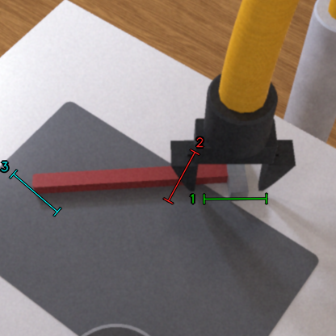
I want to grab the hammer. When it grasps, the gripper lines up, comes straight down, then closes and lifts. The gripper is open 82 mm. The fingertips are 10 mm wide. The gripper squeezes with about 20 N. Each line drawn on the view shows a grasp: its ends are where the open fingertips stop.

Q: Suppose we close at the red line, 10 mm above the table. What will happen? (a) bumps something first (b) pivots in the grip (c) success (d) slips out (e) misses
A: b
